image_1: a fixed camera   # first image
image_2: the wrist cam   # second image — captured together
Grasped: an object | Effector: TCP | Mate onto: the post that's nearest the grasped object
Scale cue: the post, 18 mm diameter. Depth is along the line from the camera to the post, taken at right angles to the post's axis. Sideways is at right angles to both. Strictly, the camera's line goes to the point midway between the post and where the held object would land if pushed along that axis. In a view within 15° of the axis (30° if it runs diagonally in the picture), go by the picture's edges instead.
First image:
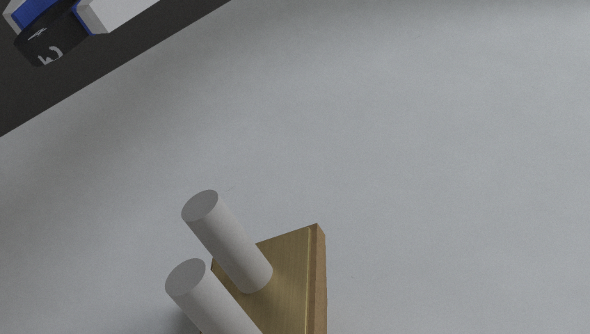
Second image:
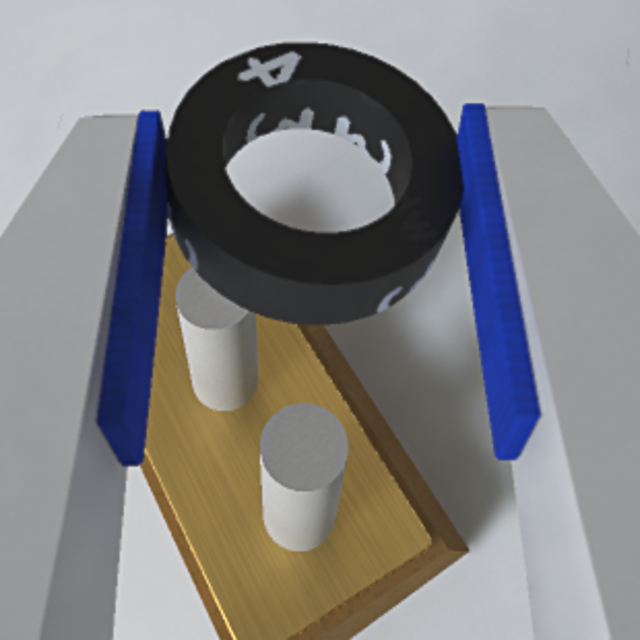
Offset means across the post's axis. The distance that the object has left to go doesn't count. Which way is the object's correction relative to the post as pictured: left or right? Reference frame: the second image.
Right
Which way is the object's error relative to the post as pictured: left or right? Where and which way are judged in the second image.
Left
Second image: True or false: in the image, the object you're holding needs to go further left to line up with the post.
False
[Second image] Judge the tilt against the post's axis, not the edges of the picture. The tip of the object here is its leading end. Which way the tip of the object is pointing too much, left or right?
It points too much to the left.
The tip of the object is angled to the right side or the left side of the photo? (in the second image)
It is angled to the left side.
